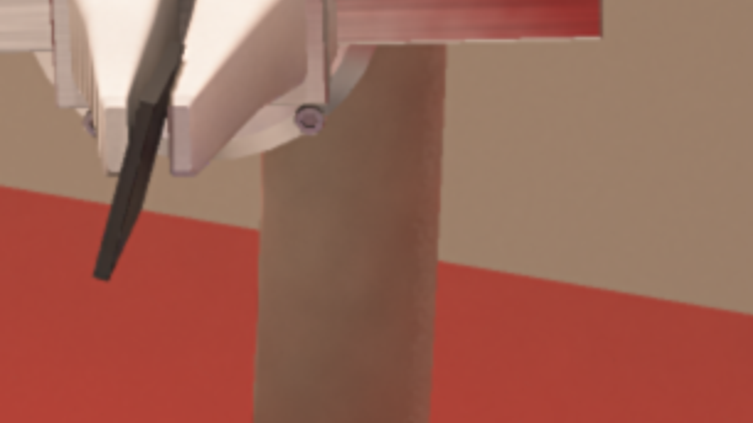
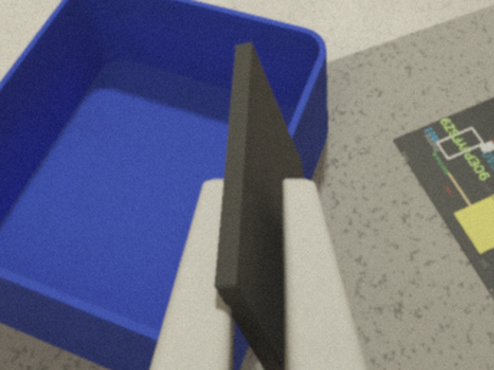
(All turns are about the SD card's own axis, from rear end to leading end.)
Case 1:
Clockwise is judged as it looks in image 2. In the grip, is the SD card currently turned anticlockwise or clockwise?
anticlockwise
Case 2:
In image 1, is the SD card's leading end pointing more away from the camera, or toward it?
toward
